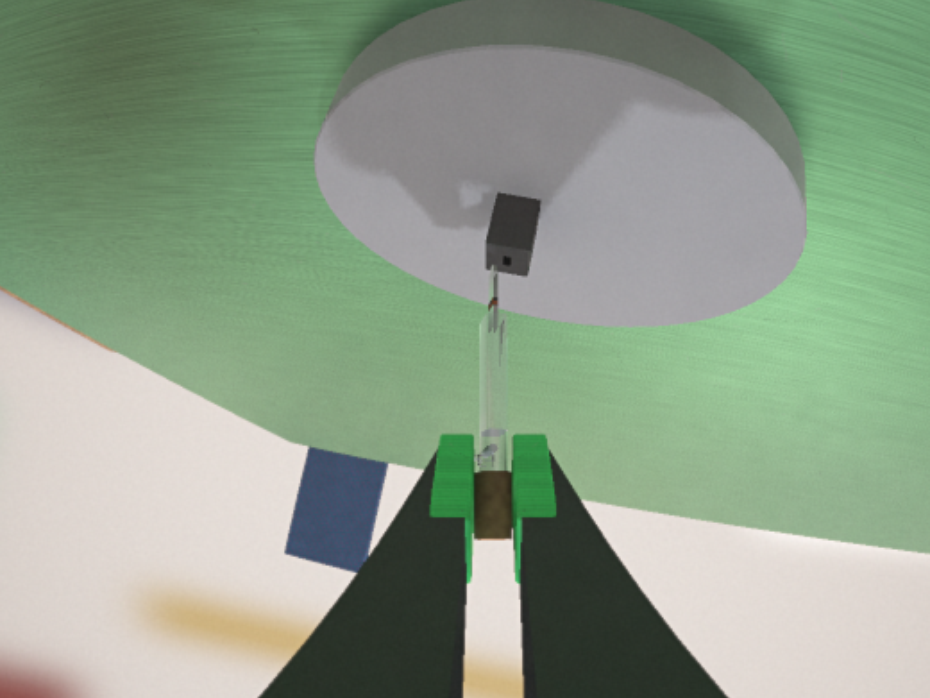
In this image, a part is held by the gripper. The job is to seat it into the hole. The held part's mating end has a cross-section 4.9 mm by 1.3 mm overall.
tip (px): (493, 266)
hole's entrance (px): (507, 261)
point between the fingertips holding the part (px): (493, 465)
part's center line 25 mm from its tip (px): (493, 356)
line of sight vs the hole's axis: 64°
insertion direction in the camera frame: [0.20, -0.96, 0.22]
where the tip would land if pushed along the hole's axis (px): (494, 259)
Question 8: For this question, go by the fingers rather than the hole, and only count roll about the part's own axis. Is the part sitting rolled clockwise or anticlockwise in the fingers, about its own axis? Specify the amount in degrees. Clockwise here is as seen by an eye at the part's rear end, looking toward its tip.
Can't tell exactly from this view: probably between 22° clockwise and 23° anticlockwise. A closer look or another angle would help.
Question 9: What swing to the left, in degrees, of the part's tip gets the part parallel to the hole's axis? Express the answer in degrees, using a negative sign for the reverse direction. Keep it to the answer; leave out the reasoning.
-11
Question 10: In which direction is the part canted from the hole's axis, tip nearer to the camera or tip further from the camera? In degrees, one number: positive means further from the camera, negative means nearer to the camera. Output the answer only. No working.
1
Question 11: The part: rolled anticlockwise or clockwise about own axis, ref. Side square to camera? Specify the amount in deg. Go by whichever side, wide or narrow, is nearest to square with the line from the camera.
Unclear from this view: probably between 22° clockwise and 23° anticlockwise. I'd look again from closer, or from another side.
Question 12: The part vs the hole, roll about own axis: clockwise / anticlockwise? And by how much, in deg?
Hard to tell from this view: somewhere between 26° clockwise and 19° anticlockwise. I'd look again from closer, or from another side.
